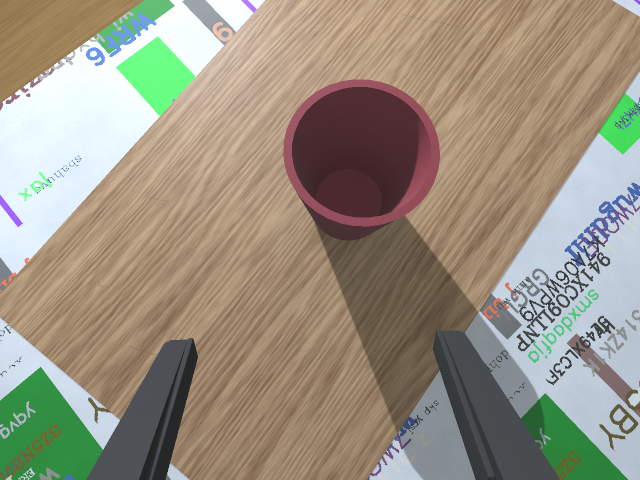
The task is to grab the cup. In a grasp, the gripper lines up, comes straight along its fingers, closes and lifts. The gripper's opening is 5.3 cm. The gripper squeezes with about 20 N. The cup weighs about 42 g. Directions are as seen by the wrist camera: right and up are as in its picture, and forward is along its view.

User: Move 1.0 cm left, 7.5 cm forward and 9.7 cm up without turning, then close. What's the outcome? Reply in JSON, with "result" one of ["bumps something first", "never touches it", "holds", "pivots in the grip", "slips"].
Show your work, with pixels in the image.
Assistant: Open fingertips: [224, 53] and [358, 50]
Their height above the table: 8.4 cm
Way in: clear.
Between the pads: nothing. They close 1.2 cm to the side of it.
Answer: {"result": "never touches it"}

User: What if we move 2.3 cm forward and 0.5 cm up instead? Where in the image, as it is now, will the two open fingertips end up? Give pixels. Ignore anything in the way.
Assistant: [219, 309] and [412, 303]

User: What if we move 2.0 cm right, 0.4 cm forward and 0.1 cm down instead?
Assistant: [285, 347] and [513, 339]
